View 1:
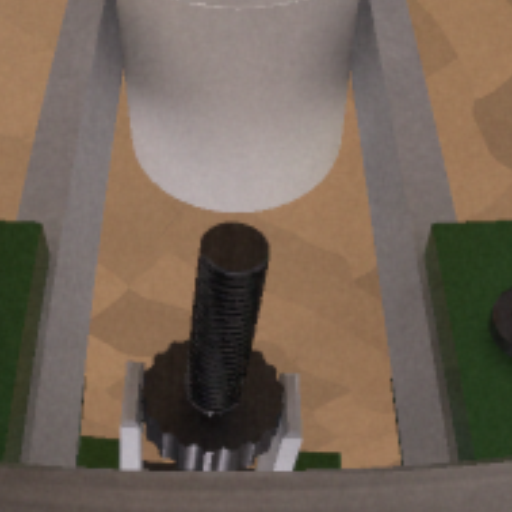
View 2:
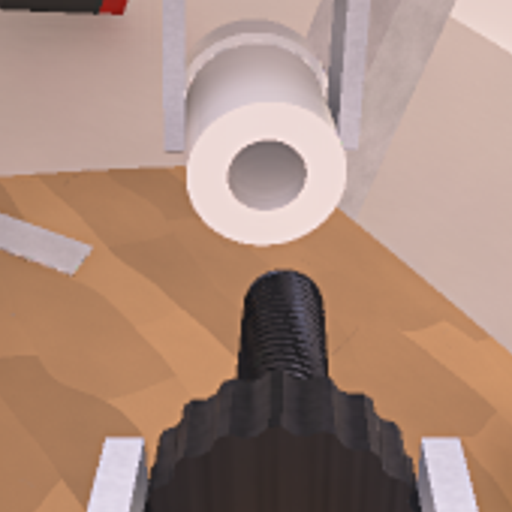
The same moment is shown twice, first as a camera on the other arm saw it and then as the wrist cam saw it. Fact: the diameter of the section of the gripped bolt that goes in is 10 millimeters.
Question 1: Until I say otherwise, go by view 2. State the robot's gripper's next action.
Swing the gripped bolt's rear end 5 deg right and 8 deg away from the camera, pivoting on its tip. Move the gripped bolt 0.9 mm right and 3.9 mm toward the camera. Then push it straight in.
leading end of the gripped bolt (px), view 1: [235, 245]
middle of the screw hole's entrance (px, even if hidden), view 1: [236, 129]
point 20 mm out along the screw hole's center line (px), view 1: [236, 235]
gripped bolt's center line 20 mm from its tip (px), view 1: [222, 331]
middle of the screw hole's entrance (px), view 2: [267, 175]
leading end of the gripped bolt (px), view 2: [283, 303]
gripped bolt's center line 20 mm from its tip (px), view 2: [282, 387]
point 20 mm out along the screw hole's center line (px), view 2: [279, 243]
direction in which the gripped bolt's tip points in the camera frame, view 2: [-0.07, -0.60, 0.80]
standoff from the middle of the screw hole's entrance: 28.0 mm
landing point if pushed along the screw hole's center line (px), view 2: [265, 200]
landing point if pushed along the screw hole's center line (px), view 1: [235, 103]

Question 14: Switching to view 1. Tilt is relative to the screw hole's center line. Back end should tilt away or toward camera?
away

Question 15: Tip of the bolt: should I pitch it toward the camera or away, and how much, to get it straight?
Toward, 7°

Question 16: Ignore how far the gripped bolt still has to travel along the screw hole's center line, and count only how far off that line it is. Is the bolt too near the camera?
No
